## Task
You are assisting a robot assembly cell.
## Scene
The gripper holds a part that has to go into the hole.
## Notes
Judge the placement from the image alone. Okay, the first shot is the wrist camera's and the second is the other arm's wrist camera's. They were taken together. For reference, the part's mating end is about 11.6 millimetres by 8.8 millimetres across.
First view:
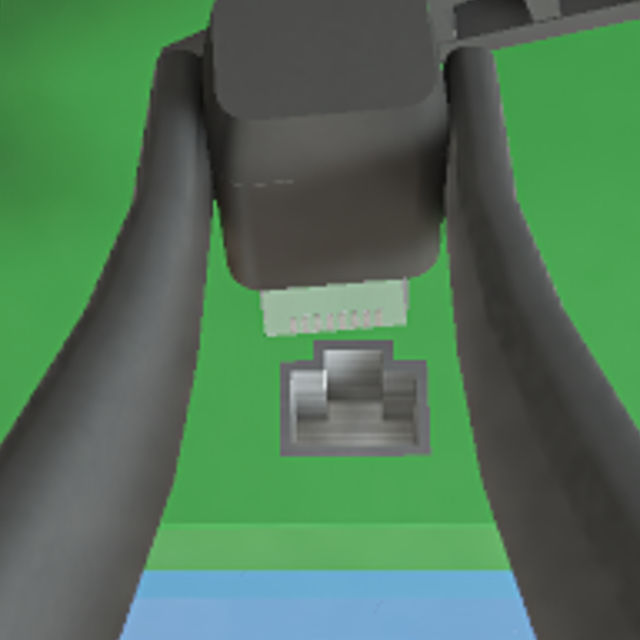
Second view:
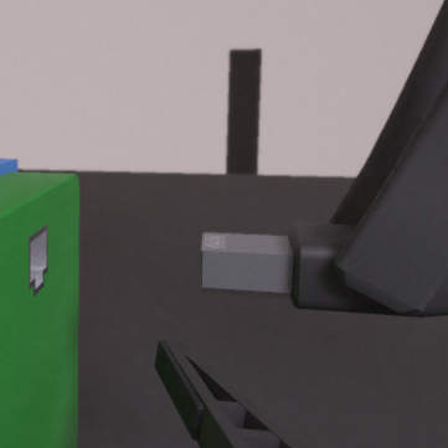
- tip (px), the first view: (332, 294)
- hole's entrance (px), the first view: (354, 407)
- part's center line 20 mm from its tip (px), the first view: (328, 186)
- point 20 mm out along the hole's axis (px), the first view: (353, 330)
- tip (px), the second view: (201, 258)
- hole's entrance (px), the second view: (38, 255)
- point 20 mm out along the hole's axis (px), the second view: (146, 261)
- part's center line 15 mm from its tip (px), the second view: (291, 263)
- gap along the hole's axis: 29.7 mm
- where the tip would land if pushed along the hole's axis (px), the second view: (40, 249)
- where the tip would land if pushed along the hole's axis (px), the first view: (337, 415)

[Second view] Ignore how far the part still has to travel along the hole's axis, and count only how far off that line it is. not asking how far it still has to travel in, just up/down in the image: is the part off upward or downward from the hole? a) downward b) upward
b

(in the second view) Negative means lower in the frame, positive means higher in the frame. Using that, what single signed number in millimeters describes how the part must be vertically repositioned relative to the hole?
-1.1 mm

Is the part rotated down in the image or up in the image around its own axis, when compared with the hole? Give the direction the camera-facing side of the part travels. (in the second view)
down

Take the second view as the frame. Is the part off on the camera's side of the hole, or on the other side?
the other side

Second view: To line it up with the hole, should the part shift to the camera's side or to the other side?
the camera's side

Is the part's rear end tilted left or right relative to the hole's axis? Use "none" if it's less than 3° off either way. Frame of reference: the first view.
none

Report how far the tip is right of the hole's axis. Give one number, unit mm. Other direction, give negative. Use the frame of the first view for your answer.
-1.7

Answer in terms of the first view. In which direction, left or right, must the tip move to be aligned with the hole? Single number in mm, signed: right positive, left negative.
+1.7
